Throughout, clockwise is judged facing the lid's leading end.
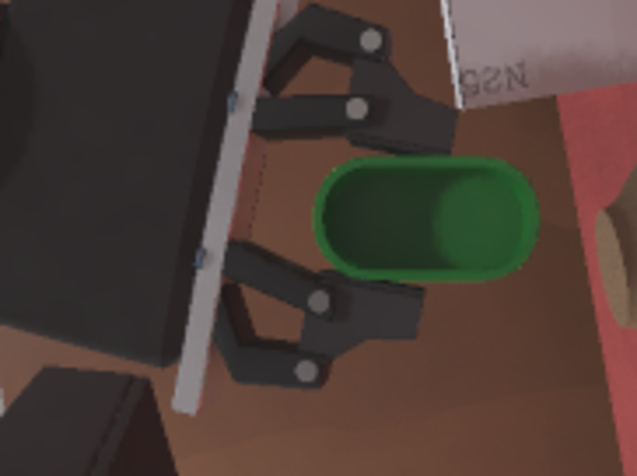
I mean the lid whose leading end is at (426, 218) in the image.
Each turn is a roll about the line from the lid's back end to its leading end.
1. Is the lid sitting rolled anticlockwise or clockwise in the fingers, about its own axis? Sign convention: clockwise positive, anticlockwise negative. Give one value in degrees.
-11
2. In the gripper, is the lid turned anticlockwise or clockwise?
Anticlockwise
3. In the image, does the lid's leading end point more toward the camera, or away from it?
Toward
